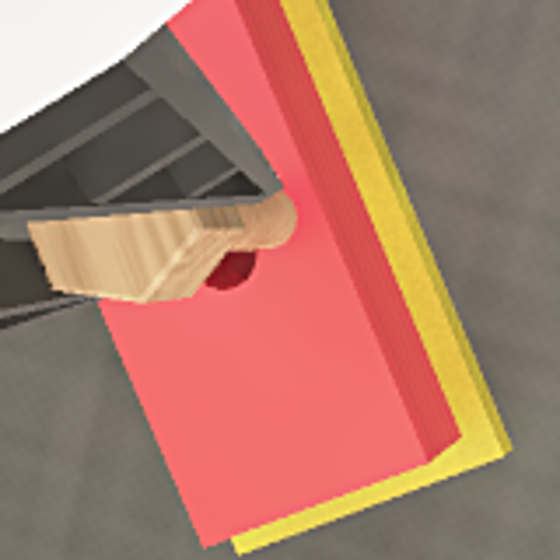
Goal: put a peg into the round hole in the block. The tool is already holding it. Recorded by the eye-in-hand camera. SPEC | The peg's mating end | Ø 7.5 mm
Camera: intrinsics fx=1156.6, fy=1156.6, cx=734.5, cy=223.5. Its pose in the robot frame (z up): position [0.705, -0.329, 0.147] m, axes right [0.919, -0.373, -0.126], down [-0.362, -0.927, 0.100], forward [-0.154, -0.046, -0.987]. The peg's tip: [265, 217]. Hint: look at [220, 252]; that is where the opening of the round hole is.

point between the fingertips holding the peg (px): [181, 224]
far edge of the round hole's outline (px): [186, 259]
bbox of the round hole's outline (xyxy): [185, 214, 256, 290]

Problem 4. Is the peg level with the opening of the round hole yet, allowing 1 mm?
yes
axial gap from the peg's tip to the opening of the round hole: 0.1 cm
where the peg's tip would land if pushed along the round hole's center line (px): [270, 216]
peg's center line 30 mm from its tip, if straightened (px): [99, 247]
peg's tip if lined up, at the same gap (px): [216, 253]

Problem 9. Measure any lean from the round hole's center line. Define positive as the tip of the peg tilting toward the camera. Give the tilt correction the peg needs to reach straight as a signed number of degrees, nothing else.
8

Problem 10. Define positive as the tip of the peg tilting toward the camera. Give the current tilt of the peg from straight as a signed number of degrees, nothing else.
-8

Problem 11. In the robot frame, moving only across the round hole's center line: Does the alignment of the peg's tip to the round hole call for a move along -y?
yes

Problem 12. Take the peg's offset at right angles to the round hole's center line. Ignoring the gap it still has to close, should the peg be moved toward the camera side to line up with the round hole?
No

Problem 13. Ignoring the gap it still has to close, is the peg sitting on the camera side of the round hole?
Yes

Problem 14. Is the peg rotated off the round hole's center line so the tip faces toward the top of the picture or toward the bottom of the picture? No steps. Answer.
down

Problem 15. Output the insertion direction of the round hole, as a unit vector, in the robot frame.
[0.00, 0.00, -1.00]

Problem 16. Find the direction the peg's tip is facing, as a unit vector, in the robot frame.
[-0.15, -0.05, -0.99]

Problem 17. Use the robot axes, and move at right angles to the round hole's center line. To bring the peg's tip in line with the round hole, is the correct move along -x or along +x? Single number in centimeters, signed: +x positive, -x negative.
-0.8
